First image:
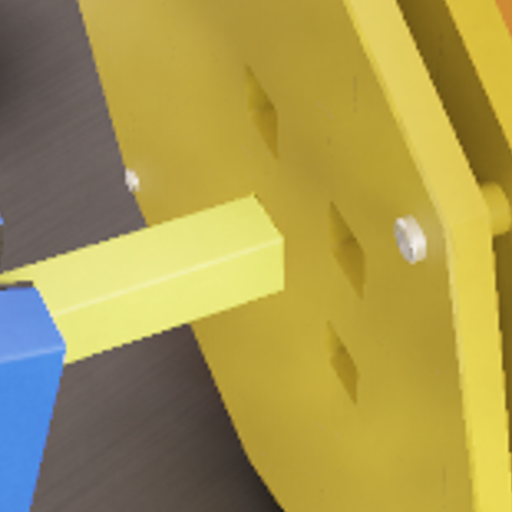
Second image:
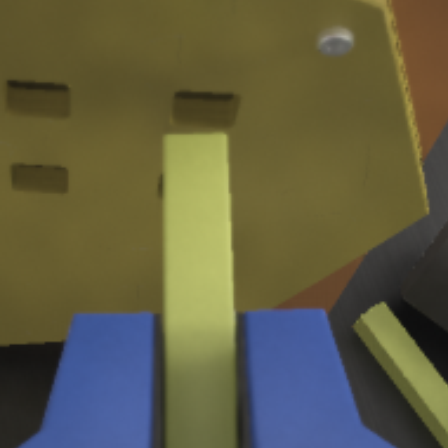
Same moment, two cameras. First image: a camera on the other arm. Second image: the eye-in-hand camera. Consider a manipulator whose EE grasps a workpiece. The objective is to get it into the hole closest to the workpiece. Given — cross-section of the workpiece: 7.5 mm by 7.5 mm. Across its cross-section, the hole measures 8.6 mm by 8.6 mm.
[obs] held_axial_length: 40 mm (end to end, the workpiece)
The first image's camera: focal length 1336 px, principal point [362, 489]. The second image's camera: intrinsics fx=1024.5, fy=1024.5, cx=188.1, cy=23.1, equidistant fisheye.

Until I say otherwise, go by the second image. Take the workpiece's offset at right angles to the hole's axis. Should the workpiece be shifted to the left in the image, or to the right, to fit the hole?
It should be shifted to the right.
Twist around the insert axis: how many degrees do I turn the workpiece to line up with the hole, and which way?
7.0°, clockwise
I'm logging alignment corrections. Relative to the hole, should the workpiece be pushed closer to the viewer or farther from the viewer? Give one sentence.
It should be pushed farther from the viewer.
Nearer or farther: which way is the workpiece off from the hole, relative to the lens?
Nearer
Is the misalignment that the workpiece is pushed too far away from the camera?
No
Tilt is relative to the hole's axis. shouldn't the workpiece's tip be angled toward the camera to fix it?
yes
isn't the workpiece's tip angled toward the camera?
no
